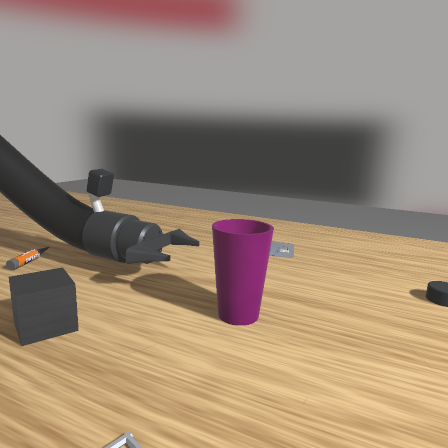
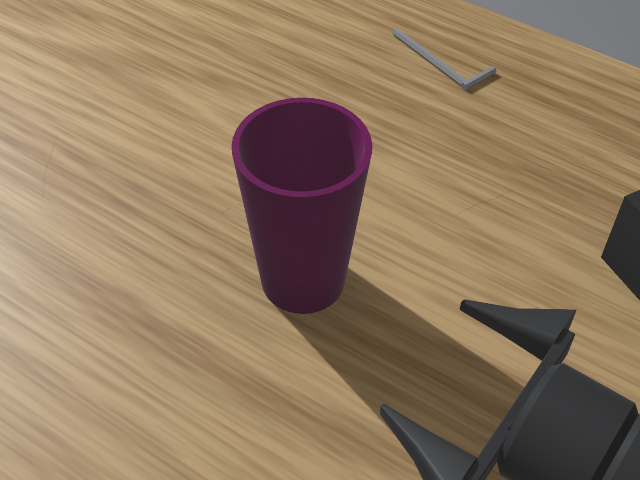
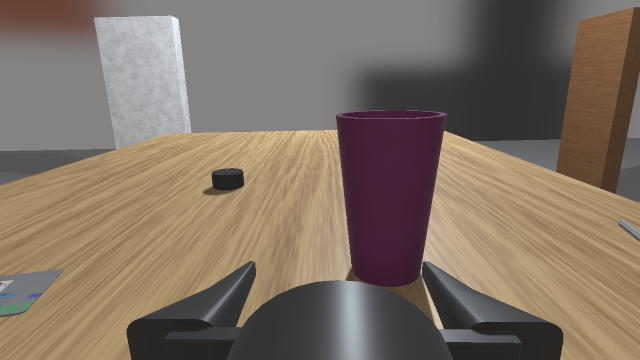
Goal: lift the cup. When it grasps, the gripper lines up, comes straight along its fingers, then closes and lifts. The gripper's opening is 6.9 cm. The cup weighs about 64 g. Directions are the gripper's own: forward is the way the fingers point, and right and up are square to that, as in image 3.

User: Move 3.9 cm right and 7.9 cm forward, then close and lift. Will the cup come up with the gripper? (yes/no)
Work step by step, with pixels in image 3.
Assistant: Open fingertips: [344, 206] and [455, 205]
Their height above the table: 5.3 cm
Way in: clear.
The fingers overlap it by 1.2 cm from their tips.
They meet a corner or a slope.
That's too steep for friction to hold.
Answer: no
